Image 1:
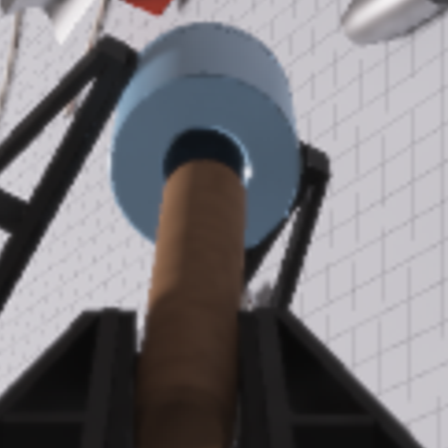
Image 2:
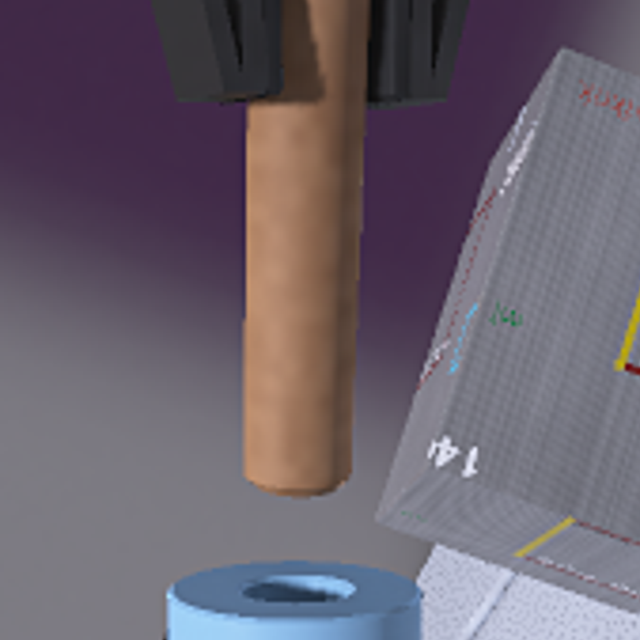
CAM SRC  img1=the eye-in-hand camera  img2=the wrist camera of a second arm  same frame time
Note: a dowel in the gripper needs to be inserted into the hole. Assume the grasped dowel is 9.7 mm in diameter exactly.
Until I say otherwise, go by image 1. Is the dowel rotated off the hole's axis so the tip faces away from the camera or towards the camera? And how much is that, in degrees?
6° towards

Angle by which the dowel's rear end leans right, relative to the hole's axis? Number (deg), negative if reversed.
-2

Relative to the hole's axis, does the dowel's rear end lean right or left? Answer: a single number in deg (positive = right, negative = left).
-2
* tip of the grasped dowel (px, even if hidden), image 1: [205, 194]
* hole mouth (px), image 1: [204, 169]
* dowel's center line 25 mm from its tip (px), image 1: [195, 297]
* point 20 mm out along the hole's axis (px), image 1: [202, 225]
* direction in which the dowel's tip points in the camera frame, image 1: [0.06, -0.52, 0.85]
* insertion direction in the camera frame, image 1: [0.03, -0.42, 0.91]
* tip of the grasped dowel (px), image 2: [297, 484]
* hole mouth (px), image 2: [295, 588]
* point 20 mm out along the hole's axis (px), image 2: [295, 367]
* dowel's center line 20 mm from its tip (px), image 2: [302, 257]
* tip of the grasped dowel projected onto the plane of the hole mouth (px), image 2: [297, 588]
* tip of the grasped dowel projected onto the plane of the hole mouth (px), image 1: [205, 169]
